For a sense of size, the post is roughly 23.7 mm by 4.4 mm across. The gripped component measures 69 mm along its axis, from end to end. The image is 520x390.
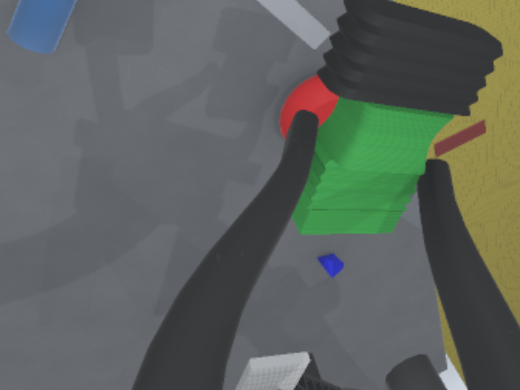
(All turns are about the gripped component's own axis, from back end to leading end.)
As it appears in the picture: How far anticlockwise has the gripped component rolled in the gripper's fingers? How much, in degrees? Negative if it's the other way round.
+25

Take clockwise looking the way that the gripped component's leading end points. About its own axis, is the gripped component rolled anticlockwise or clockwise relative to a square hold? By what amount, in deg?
Anticlockwise, 25°
